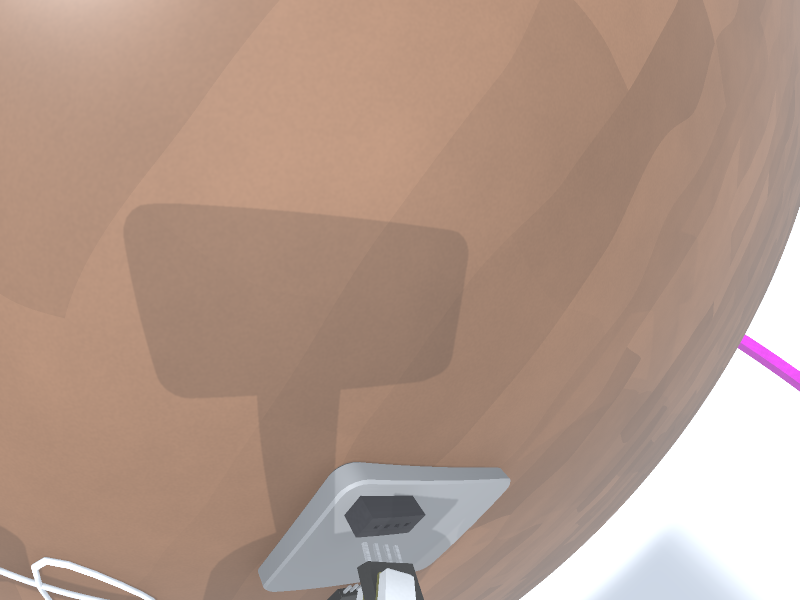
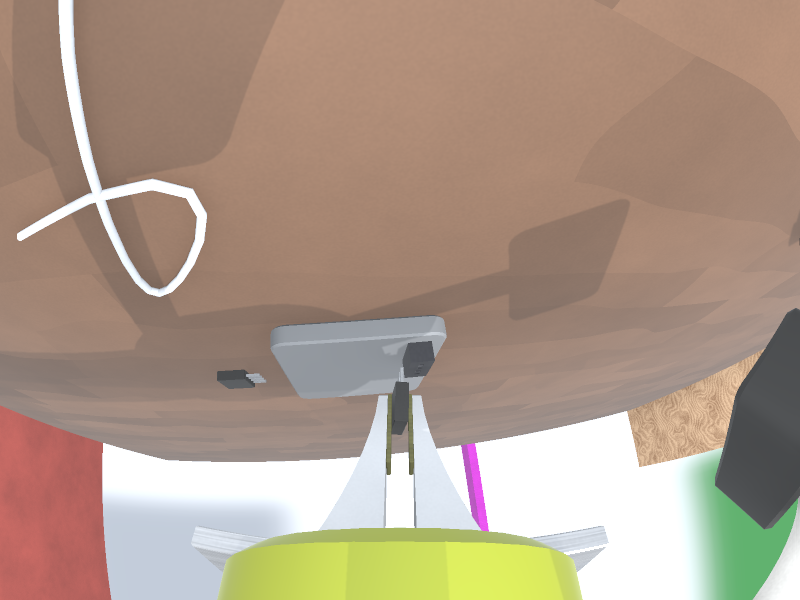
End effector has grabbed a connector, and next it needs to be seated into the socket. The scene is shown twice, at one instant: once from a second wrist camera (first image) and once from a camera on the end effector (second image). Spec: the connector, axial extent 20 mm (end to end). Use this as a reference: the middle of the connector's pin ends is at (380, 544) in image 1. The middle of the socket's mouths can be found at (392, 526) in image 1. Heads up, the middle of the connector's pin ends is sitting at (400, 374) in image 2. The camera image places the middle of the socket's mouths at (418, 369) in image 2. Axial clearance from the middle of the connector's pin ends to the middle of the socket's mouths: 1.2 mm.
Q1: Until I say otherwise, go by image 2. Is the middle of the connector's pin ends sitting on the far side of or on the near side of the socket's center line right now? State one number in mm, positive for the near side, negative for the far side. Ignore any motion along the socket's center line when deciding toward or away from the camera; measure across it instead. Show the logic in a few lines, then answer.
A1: Image 2: tip at (400, 374), socket at (418, 369)
Image 1: tip at (380, 544), socket at (392, 526)
Let g be the gap along the axis, d the offset away from image 2's camera, and s the offset to the right in image 2
s ≈ -7.0 mm
In image 2 it looks 0.8 mm out along the axis: 0.96 g + 0.27 d + 0.01 s = 0.8
In image 1 it looks -5.3 mm across the axis (right is positive): 0.76 d + 0.65 s = -5.3
Solving: g = 1.2 mm, d = -1.0 mm
Answer: 1.0

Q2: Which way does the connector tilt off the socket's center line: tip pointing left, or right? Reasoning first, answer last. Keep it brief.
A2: Tip at (400, 374)
20 mm back along its center line: (398, 427)
If it were straight, that would be at (407, 429)
The difference has a component of 8.0 px left
At about 2.96 px/mm, that's 8.0 / 2.96 = 2.7 mm
Its back end leans asin(2.7 / 20) = 8° that way, so its tip points right
Answer: Right

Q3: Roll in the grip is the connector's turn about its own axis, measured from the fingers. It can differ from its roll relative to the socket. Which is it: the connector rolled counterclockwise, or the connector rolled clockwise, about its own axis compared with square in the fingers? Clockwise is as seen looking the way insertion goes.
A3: Clockwise

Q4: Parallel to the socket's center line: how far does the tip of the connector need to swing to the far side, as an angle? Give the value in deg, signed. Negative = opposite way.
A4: -12
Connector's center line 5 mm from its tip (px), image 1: (384, 561)
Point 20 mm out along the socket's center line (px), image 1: (432, 588)
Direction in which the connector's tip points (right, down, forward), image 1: [-0.25, -0.52, 0.82]
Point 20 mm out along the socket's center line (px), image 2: (426, 424)
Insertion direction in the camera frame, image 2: [-0.12, -0.89, 0.44]
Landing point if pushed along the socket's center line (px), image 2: (399, 371)
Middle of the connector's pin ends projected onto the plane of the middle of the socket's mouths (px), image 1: (378, 541)

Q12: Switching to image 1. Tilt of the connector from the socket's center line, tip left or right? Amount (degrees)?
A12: 14° right

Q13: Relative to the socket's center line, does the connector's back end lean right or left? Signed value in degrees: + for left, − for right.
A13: 14
